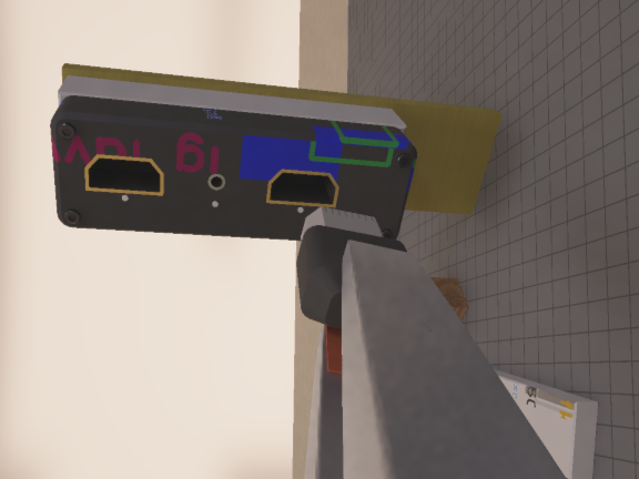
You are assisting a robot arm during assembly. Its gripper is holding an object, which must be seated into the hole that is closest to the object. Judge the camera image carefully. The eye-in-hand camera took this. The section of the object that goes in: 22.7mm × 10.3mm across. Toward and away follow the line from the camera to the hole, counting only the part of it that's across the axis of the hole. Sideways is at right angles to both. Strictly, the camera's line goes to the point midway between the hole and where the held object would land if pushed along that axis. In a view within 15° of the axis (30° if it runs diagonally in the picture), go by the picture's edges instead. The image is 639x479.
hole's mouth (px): [303, 188]
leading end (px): [343, 227]
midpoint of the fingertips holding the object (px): [363, 293]
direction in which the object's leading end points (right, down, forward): [-0.06, -0.55, 0.83]
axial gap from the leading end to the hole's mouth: 44 mm
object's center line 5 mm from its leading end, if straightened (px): [346, 235]
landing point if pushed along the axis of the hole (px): [317, 171]

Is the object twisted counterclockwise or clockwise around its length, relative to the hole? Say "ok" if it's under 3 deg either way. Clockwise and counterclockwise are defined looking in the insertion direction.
clockwise

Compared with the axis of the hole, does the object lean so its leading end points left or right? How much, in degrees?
right, 4 deg

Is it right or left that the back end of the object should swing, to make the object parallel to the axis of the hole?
right

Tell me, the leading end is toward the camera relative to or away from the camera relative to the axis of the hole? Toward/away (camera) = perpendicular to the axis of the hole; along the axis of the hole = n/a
toward
